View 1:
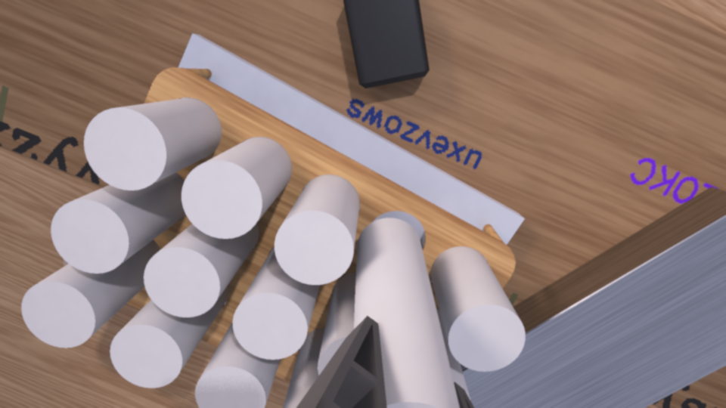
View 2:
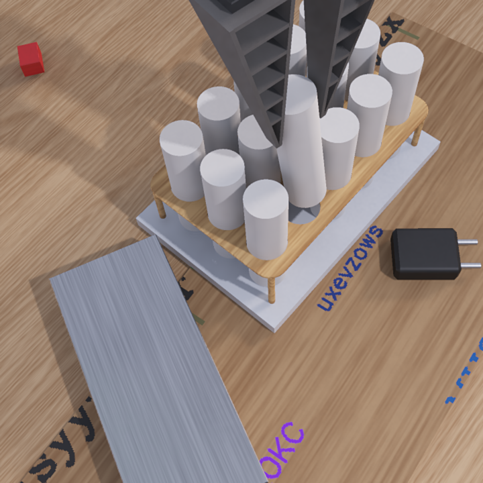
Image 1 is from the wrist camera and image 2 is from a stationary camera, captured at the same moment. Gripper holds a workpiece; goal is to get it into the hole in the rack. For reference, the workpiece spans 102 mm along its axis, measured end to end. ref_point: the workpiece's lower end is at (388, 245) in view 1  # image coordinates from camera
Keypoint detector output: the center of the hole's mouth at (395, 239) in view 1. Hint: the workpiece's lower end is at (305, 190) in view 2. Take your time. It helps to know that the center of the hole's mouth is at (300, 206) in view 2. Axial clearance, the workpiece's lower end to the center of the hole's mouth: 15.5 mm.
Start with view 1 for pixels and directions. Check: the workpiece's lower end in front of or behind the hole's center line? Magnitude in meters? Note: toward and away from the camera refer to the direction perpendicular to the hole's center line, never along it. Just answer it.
0.003 m in front

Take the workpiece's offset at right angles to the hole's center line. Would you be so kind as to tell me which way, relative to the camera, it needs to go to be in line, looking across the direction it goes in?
Away from the camera

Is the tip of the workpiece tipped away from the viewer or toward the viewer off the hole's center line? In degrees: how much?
6° toward

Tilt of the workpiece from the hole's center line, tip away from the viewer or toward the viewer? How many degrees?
6° toward
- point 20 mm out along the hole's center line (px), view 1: (397, 255)
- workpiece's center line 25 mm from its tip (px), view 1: (391, 275)
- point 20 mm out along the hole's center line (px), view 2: (300, 191)
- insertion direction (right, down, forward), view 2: [0.05, 0.46, 0.89]
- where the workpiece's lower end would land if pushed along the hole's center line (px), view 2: (305, 202)
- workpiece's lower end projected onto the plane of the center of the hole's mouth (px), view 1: (387, 233)
